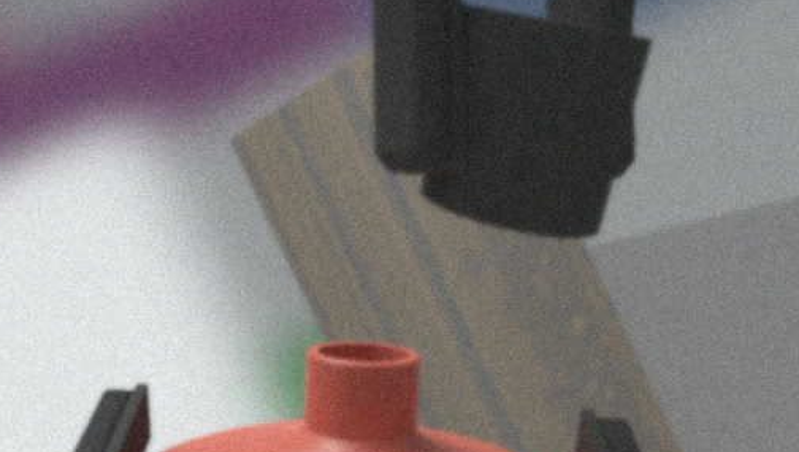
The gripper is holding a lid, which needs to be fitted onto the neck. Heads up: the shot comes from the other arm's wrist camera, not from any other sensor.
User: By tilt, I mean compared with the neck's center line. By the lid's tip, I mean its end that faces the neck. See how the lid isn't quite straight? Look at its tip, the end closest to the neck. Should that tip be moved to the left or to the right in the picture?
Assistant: Right
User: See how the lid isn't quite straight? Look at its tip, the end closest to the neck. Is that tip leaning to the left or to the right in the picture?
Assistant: Left
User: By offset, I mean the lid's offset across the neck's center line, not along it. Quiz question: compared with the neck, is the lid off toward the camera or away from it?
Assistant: Toward it
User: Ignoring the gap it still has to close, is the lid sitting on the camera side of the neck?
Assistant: Yes
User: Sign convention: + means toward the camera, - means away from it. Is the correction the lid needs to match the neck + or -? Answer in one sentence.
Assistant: The correction is -.
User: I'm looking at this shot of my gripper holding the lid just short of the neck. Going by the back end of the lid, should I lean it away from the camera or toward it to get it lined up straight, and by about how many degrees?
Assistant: Away from the camera, 11°
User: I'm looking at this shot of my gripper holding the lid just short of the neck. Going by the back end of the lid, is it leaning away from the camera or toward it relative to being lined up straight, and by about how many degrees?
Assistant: Toward the camera, 11°
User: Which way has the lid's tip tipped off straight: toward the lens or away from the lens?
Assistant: Away from the lens, by 11°.
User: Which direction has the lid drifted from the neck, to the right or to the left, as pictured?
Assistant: It has drifted to the right.
